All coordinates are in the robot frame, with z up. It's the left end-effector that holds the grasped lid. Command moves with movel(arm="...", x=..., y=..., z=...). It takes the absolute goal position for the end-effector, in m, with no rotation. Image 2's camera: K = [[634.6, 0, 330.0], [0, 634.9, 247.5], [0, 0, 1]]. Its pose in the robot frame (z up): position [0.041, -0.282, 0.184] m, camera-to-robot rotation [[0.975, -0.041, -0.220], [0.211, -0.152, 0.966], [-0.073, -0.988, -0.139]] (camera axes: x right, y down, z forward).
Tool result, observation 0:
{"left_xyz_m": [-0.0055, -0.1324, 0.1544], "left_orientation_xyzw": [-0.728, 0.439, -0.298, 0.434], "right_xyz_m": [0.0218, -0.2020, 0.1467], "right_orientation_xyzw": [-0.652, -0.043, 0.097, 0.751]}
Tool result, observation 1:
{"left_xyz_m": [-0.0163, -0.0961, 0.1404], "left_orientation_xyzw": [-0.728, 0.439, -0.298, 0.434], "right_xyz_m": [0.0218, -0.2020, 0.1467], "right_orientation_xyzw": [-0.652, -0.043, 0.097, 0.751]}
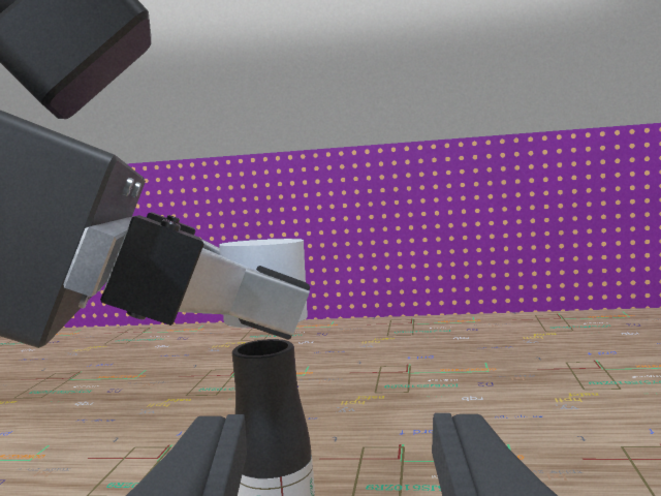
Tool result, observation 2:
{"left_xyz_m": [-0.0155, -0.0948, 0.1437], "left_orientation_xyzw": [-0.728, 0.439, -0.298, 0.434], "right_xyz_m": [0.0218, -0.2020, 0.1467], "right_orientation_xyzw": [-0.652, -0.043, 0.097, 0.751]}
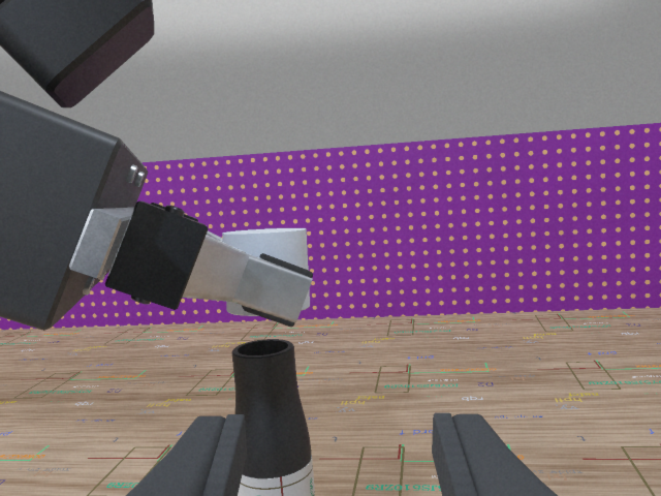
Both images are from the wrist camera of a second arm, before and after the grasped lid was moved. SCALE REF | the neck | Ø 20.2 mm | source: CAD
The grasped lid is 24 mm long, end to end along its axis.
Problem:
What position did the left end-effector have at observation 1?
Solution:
[-0.0163, -0.0961, 0.1404]
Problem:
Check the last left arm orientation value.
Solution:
[-0.728, 0.439, -0.298, 0.434]
